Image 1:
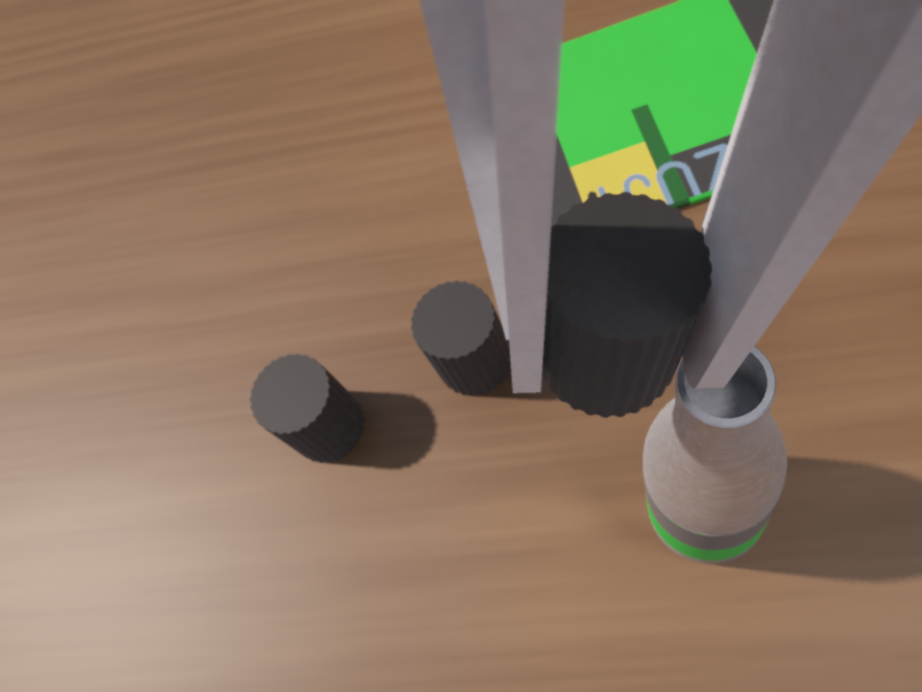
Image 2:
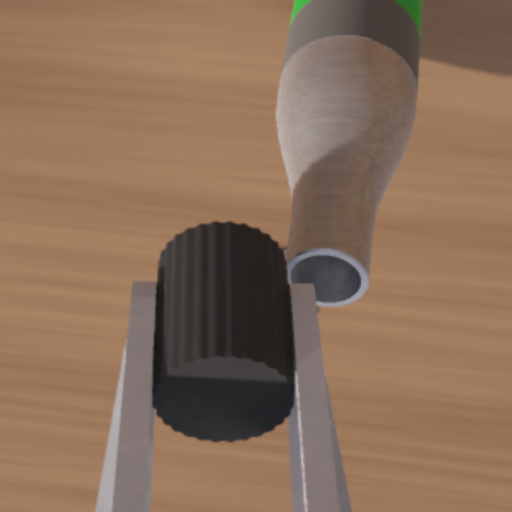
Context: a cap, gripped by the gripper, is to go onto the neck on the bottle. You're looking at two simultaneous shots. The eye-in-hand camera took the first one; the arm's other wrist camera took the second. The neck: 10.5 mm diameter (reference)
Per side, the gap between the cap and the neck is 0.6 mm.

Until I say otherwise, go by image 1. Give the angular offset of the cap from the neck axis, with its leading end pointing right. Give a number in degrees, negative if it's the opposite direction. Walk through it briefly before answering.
Leading end at (606,352)
10 mm back along its center line: (614,311)
If it were straight, that would be at (598,313)
The difference has a component of 16.0 px right
At about 10.19 px/mm, that's 16.0 / 10.19 = 1.6 mm
Its back end leans asin(1.6 / 10) = 9° that way, so its leading end points left
Answer: -9
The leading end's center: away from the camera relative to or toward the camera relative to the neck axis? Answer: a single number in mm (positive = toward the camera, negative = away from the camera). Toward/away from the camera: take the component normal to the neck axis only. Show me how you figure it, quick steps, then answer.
Image 1: leading end at (606,352), neck at (725,380)
Image 2: leading end at (222,266), neck at (325,279)
Let g be the gap along the axis, d the offset away from image 1's camera, and s the offset to the right in image 1
s ≈ -12.6 mm
In image 1 it looks 1.2 mm out along the axis: 0.36 g + 0.92 d + 0.17 s = 1.2
In image 2 it looks 0.0 mm out along the axis: 0.75 g - 0.66 d + 0.05 s = 0.0
Solving: g = 3.0 mm, d = 2.5 mm
Answer: -2.5
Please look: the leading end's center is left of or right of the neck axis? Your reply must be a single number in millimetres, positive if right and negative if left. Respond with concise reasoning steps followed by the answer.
Leading end at (606,352), neck at (725,380)
Gap along the axis ≈ 3.1 mm
Pushed straight on, it lands at (608,362)
Its miss has a component of 116.7 px left
Scale that way ≈ 9.28 px/mm
Offset = 116.7 / 9.28 = 12.6 mm
Answer: -12.6
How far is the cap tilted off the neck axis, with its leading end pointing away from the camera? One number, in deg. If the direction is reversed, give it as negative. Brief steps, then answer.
If it were straight, the cap would be seen about 23° from end-on
It's seen about 25° from end-on
Its back end leans 25 - 23 = 2° away from the camera, so its leading end points toward the camera
Answer: -2
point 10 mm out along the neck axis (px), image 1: (730,344)
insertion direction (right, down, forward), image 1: [0.23, 0.39, 0.89]
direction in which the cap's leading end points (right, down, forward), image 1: [0.07, 0.41, 0.91]
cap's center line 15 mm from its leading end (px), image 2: (223,367)
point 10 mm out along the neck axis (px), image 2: (318,344)
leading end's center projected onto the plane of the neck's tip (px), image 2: (226,247)
